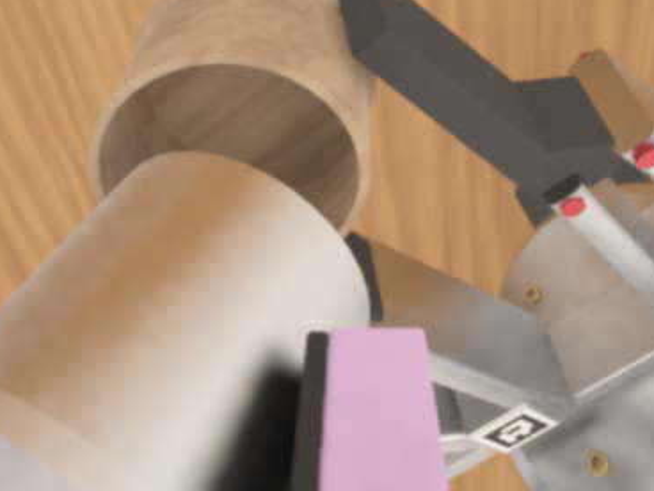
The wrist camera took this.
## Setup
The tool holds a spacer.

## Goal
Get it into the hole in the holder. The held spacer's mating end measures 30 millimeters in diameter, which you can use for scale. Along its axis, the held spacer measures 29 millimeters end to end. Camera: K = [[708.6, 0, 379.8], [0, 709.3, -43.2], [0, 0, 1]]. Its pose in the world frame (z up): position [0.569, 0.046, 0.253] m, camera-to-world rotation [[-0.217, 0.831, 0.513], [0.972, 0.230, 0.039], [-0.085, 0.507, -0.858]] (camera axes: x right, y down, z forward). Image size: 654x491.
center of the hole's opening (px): (230, 175)
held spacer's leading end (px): (236, 268)
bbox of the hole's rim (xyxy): [98, 63, 359, 273]
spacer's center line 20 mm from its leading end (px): (109, 459)
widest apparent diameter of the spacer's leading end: 287 px
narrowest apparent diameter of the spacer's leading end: 173 px
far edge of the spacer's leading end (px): (222, 351)
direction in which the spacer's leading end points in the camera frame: [0.34, -0.40, 0.85]
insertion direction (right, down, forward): [-0.03, -0.38, 0.92]
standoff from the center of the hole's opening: 15.9 mm
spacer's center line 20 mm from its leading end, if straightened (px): (195, 468)
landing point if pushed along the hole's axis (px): (257, 169)
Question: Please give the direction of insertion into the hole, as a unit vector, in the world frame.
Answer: [0.16, -0.08, -0.98]
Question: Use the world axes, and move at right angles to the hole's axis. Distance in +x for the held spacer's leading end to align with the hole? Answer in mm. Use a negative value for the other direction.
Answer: 1.7
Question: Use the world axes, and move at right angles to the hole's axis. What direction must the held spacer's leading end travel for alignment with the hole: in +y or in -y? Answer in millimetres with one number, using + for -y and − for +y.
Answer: 3.1
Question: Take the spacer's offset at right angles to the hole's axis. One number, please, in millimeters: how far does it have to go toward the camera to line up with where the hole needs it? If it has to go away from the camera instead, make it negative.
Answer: -1.8 mm
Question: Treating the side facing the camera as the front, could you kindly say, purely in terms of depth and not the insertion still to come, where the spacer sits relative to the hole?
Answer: In front of it
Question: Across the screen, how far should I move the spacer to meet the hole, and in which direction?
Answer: 3.1 mm to the left
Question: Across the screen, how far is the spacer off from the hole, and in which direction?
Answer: 3.1 mm to the right
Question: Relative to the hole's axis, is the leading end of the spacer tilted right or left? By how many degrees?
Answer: right, 20°
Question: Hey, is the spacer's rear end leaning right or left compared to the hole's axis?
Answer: left
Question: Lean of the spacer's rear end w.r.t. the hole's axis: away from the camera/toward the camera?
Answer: away
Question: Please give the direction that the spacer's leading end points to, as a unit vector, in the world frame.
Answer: [0.03, 0.27, -0.96]
